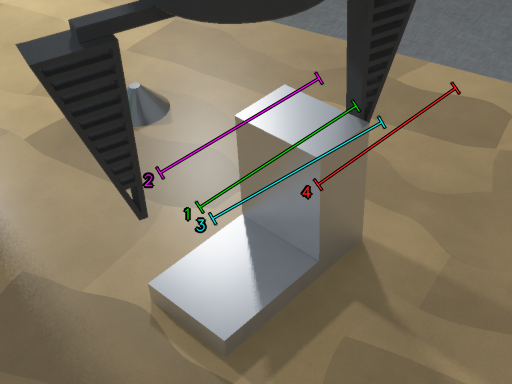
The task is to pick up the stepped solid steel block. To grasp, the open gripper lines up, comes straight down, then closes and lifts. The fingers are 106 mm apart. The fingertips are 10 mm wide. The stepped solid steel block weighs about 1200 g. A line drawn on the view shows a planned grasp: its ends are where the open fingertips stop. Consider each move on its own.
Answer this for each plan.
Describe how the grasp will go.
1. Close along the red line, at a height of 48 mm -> A finger hits the stepped solid steel block on the way in.
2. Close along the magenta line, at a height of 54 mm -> The fingers miss it, and close on air.
